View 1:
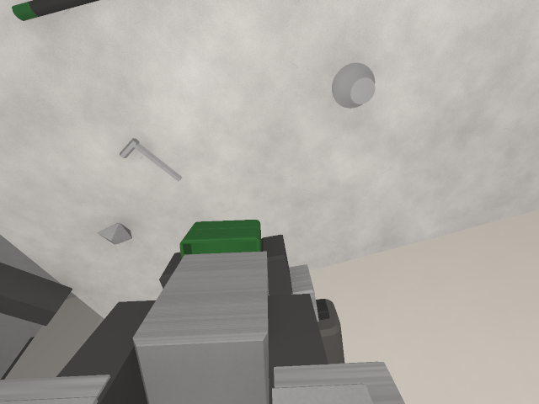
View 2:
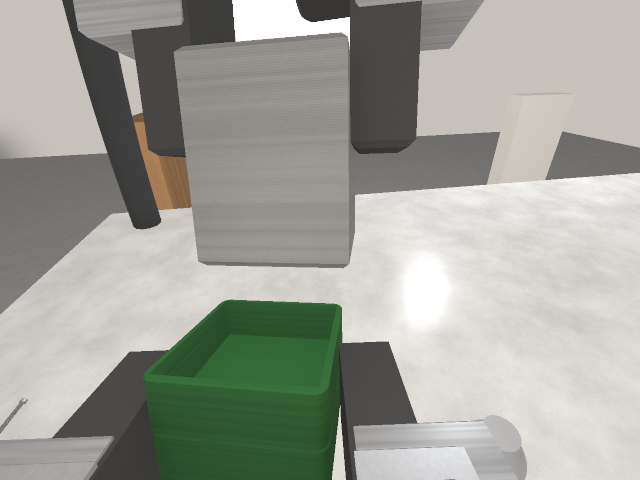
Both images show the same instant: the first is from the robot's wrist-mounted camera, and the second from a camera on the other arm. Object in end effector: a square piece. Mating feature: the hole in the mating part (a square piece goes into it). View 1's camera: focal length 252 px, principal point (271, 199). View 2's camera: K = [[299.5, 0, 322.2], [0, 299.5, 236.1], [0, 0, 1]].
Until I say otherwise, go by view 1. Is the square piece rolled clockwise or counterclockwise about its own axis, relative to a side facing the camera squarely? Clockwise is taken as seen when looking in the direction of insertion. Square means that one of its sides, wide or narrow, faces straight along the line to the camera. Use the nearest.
counterclockwise
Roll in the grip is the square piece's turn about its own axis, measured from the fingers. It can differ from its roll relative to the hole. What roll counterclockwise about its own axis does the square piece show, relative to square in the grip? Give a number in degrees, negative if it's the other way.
0
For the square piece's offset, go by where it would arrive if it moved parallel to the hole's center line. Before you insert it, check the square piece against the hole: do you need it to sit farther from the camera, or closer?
Farther
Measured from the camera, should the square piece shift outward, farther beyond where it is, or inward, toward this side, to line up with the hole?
Outward
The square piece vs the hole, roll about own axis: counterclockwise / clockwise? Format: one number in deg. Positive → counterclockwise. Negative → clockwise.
0
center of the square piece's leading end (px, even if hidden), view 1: (229, 286)
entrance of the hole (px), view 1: (222, 274)
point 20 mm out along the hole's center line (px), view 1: (214, 303)
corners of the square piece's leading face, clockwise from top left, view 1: (189, 255), (263, 252), (266, 314), (197, 317)
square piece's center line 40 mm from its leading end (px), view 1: (206, 389)
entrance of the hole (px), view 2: (260, 333)
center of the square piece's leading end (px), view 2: (290, 248)
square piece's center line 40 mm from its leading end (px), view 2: (281, 68)
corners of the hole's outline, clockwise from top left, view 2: (148, 374), (226, 301), (336, 305), (319, 387)
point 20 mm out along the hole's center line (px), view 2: (254, 251)
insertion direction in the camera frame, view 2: [0.02, 0.98, 0.21]
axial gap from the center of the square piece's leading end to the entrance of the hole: 19 mm
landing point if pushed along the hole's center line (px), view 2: (293, 320)
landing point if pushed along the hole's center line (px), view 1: (235, 261)
